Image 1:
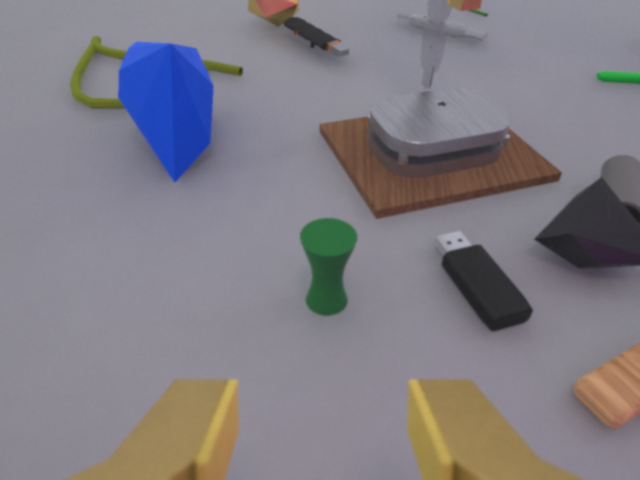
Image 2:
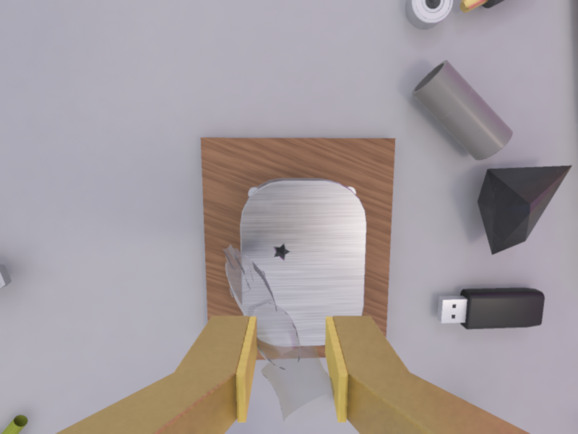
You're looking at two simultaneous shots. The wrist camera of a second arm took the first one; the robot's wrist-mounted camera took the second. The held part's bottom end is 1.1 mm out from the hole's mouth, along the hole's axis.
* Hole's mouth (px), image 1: (441, 103)
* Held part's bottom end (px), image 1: (426, 85)
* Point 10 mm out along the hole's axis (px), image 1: (445, 85)
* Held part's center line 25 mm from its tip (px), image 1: (432, 49)
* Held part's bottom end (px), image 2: (230, 251)
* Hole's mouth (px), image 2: (281, 252)
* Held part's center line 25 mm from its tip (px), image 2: (247, 282)
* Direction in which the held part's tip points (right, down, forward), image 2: [-0.36, -0.32, 0.87]
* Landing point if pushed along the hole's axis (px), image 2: (230, 250)
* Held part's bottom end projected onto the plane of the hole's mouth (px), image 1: (426, 87)
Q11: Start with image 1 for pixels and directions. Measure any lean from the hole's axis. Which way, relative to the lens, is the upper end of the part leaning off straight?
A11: Toward the lens
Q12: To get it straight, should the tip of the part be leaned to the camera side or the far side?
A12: Lean it 20° to the camera side.
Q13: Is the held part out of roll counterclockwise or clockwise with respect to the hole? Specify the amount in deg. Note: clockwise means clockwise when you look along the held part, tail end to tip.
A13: 14 degrees counterclockwise
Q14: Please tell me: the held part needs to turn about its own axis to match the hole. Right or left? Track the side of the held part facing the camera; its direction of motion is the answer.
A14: Left
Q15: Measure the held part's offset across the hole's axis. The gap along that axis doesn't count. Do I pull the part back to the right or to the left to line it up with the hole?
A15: right
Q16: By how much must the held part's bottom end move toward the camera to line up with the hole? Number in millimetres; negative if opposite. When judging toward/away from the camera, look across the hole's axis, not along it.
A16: 17.3
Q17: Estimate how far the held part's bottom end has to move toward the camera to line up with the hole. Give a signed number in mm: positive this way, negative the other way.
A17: 17.3
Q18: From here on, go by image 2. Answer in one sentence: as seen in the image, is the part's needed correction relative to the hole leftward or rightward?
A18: Its needed correction is rightward.
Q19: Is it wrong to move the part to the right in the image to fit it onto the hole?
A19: No
